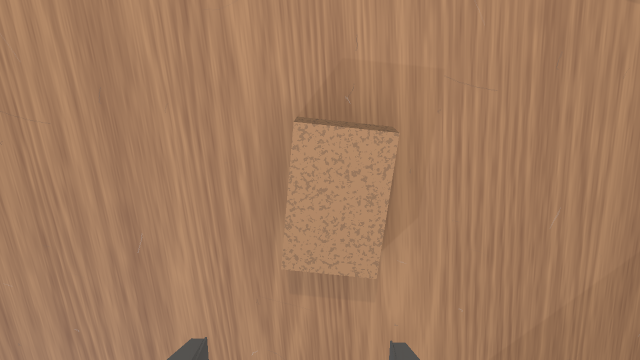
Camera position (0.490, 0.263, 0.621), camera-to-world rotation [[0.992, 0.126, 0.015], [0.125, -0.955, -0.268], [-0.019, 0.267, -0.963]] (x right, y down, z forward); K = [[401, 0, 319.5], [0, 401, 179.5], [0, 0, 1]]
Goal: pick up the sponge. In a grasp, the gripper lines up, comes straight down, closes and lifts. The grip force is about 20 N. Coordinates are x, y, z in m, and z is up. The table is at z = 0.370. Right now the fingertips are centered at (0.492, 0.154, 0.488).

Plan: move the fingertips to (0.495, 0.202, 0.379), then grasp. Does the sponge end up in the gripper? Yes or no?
No
